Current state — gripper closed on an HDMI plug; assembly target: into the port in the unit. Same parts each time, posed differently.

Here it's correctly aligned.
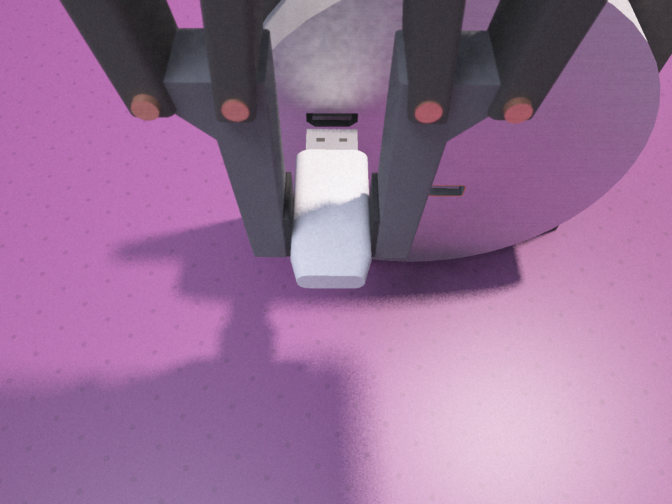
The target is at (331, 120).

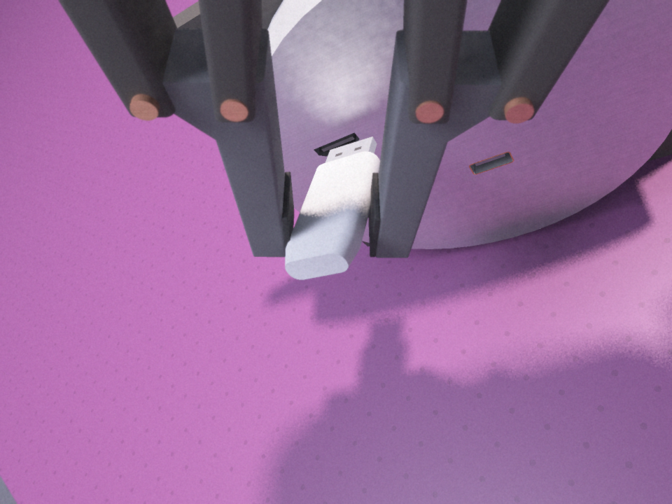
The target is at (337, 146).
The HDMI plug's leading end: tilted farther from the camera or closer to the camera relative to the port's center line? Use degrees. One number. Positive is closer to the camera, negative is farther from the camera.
-12
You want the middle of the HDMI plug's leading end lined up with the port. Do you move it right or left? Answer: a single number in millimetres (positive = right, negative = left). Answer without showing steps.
-5.0
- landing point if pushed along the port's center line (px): (354, 128)
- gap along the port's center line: 8.0 mm

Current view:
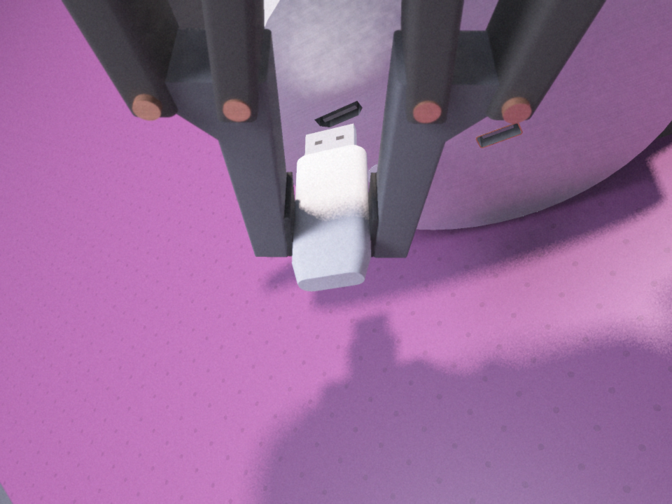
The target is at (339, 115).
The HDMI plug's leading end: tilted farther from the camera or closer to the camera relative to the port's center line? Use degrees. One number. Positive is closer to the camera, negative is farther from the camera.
0
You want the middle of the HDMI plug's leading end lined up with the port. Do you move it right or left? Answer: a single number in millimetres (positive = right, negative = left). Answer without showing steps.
2.3
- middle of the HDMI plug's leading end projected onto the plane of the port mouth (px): (332, 105)
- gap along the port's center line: 11.1 mm

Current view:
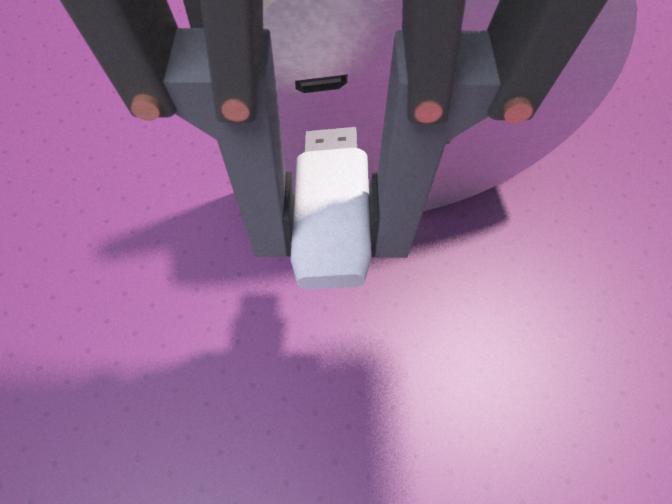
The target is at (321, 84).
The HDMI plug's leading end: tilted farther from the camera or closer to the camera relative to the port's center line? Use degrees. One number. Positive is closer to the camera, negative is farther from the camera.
-6
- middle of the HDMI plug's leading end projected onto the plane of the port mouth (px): (324, 101)
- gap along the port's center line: 12.2 mm

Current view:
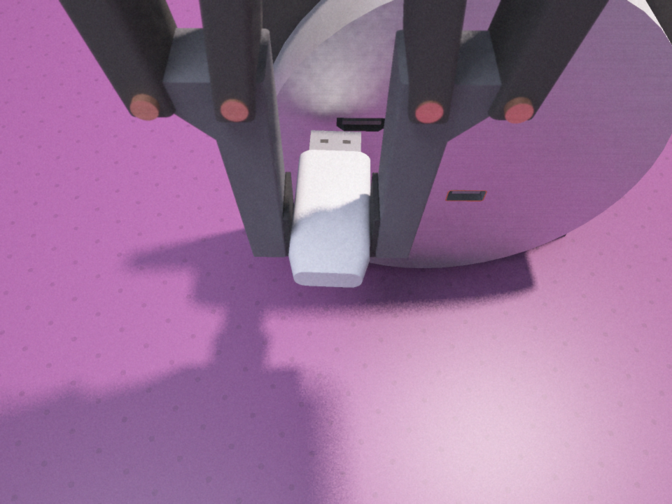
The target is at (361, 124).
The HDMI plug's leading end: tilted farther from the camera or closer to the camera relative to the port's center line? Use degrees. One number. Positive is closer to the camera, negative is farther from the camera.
-1
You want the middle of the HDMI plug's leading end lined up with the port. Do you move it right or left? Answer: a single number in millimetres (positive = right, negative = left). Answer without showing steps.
7.5
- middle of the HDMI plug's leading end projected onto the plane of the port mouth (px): (335, 124)
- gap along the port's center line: 4.9 mm

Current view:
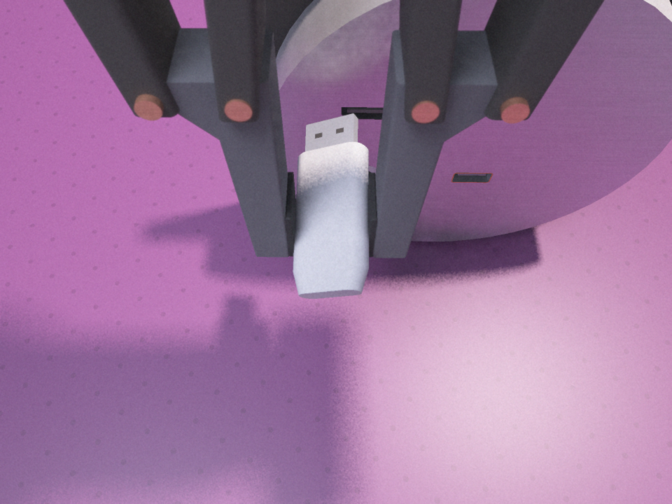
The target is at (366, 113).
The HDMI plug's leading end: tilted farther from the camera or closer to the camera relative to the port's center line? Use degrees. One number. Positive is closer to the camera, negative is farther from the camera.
9
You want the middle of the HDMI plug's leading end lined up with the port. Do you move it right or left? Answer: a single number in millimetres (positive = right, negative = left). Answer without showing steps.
9.3
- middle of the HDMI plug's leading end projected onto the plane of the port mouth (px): (333, 93)
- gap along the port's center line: 10.4 mm

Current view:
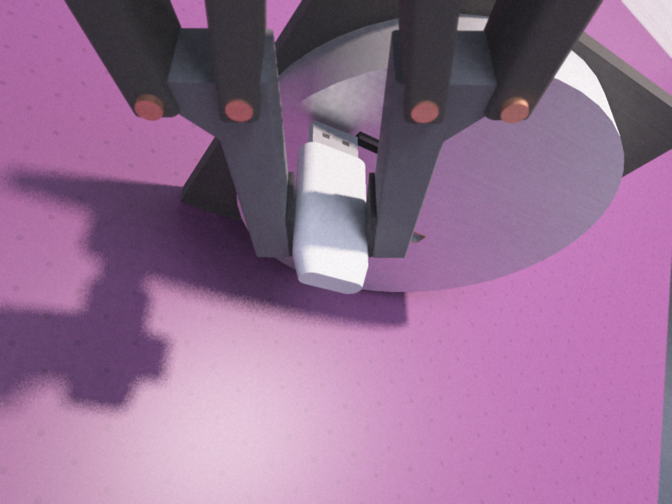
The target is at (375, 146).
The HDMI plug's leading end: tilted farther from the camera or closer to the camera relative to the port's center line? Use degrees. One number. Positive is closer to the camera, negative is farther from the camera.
1
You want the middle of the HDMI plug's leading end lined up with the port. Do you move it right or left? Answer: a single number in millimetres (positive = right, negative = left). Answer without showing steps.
12.4
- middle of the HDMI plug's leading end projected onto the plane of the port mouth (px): (332, 129)
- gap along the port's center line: 1.4 mm

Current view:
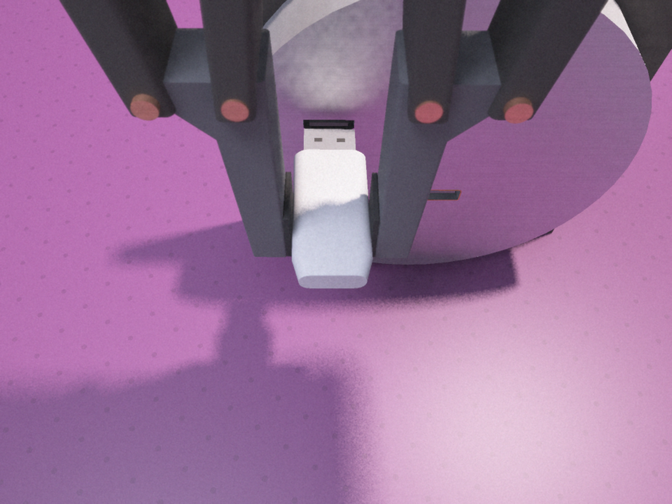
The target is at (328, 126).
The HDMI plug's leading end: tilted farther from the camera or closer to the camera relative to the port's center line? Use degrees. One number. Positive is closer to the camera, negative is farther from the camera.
0
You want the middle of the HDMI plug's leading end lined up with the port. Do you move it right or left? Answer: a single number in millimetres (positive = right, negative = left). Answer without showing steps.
-0.1
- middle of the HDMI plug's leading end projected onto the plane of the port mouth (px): (329, 120)
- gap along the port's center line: 5.4 mm
